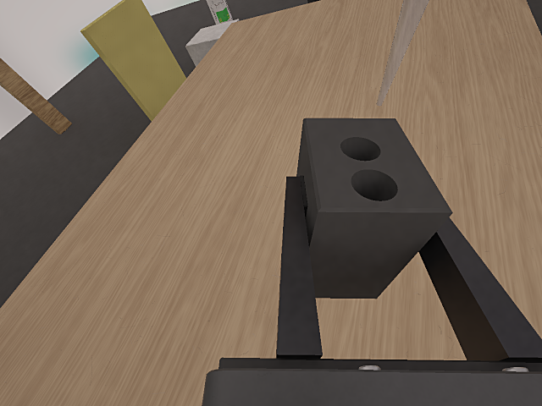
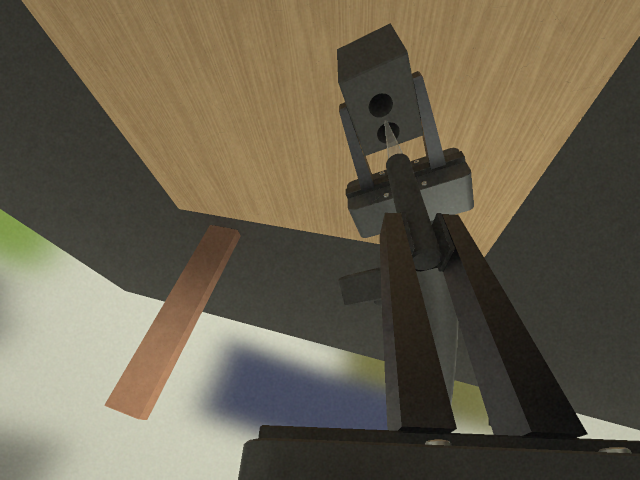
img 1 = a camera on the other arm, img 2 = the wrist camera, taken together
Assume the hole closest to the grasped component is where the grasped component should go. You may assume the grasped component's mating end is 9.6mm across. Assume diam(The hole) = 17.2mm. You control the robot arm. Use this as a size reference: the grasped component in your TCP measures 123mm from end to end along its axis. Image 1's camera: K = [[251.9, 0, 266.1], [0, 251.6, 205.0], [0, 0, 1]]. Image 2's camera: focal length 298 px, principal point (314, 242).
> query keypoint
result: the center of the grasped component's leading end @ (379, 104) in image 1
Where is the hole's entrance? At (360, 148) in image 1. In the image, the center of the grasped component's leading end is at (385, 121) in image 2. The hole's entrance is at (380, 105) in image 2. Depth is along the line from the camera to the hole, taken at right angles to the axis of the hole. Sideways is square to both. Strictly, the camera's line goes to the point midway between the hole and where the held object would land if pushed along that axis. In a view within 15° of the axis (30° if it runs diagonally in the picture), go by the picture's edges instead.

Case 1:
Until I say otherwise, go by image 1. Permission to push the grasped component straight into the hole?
Yes. It's lined up and straight, so guide it straight in.
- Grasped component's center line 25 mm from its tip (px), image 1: (407, 23)
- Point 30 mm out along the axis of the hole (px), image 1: (384, 77)
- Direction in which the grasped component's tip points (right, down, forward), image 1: [0.00, 0.65, 0.76]
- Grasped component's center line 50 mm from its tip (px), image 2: (397, 161)
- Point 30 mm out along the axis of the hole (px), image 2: (385, 124)
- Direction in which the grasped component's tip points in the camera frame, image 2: [0.04, -0.73, 0.68]
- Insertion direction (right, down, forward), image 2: [0.04, -0.73, 0.68]
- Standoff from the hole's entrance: 21.3 mm
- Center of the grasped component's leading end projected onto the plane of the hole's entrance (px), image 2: (382, 108)
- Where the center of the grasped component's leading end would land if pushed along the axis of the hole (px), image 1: (362, 151)
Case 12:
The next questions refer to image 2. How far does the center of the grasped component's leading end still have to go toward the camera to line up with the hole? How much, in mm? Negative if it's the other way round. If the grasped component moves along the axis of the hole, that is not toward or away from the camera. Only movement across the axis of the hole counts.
+2.2
